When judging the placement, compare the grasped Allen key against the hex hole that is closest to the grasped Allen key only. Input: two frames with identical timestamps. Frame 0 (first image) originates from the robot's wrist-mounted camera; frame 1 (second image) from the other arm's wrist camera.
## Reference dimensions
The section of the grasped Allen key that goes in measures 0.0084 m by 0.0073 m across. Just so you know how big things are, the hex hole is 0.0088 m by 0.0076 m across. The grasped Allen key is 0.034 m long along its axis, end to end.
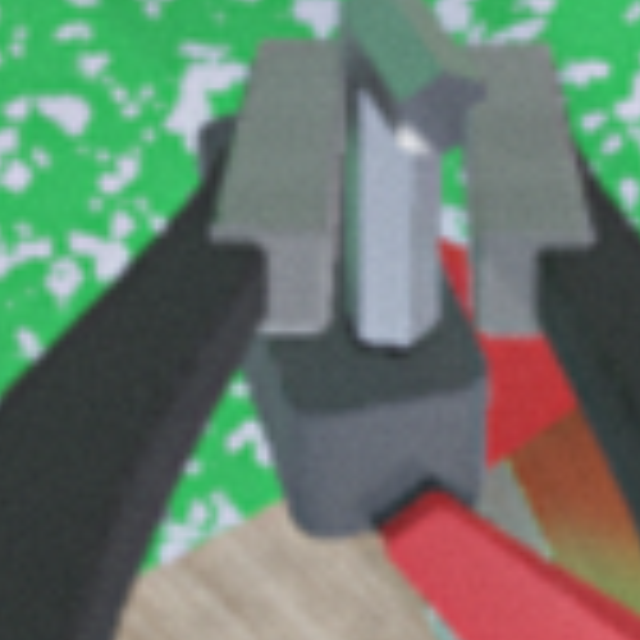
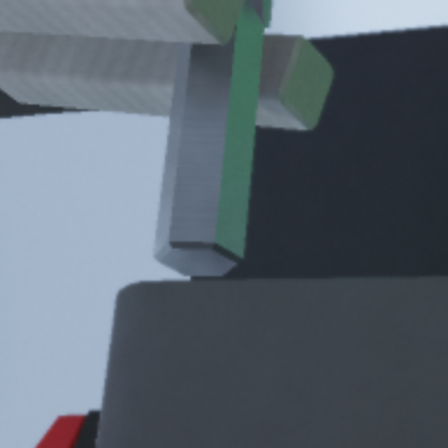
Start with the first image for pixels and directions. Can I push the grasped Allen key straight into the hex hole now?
Not yet. Roll the grasped Allen key 4.8° clockwise, as seen from its rear end. Shift the grasped Allen key 5.1 mm to the far side. Then slide it straight in.
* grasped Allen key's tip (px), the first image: (391, 319)
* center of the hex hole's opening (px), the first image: (388, 324)
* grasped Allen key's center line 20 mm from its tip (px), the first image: (393, 142)
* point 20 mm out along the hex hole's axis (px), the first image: (389, 156)
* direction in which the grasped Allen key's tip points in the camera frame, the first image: [0.00, 0.84, 0.54]
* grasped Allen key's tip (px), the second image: (197, 262)
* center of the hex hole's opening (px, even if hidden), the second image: (242, 311)
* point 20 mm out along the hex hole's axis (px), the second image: (260, 116)
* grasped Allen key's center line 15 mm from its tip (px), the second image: (212, 120)
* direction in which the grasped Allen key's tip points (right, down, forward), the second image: [-0.03, 0.90, -0.43]
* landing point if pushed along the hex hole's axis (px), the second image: (191, 316)
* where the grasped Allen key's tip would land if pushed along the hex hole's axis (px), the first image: (391, 362)
